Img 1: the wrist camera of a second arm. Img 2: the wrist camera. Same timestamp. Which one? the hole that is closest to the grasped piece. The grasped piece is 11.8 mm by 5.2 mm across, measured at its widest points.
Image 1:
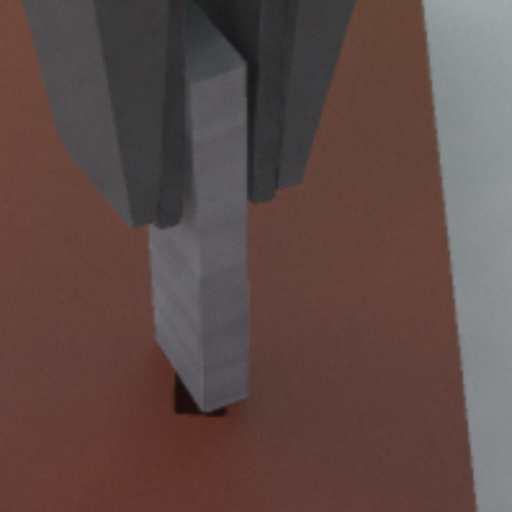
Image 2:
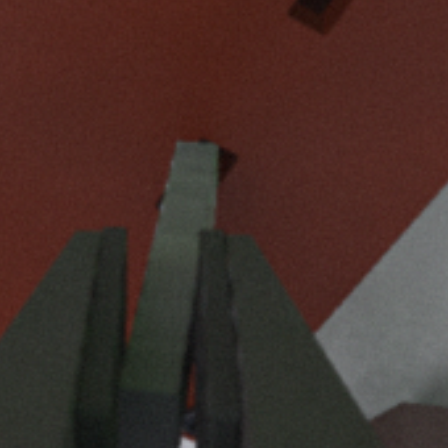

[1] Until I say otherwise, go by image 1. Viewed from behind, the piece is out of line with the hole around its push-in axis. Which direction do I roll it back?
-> Clockwise

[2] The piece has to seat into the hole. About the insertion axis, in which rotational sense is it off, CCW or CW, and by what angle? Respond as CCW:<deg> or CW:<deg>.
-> CCW:28

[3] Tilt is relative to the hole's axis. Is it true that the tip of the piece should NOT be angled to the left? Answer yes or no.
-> no

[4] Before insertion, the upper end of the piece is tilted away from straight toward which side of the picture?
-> Left

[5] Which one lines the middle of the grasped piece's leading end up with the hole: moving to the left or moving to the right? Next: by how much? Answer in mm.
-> 0.1 mm right

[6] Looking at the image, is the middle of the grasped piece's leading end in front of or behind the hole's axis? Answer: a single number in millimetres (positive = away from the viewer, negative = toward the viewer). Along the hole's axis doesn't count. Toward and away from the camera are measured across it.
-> 0.1

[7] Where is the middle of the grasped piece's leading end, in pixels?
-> [201, 365]

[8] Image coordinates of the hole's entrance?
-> [201, 370]

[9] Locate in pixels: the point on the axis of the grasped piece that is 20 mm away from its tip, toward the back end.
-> [195, 224]

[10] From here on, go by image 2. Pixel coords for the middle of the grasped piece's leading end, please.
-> [195, 184]

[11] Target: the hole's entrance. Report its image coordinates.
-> [196, 182]

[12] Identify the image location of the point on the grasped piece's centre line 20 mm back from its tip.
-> [176, 284]

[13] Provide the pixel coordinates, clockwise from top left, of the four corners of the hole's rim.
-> [201, 137], [240, 156], [191, 224], [153, 207]

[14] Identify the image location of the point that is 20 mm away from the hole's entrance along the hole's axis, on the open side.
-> [193, 290]

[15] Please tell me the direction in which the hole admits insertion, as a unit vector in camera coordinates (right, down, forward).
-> [0.02, -0.53, 0.85]

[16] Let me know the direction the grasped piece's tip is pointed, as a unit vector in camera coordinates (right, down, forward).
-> [0.11, -0.48, 0.87]

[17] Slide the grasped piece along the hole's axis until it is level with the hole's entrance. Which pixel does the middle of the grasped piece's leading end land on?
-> [195, 181]

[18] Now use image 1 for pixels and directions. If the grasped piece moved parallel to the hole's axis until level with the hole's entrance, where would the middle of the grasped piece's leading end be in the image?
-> [200, 369]

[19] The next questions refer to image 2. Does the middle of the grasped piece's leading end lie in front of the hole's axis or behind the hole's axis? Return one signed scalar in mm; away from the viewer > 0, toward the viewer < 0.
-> -0.1
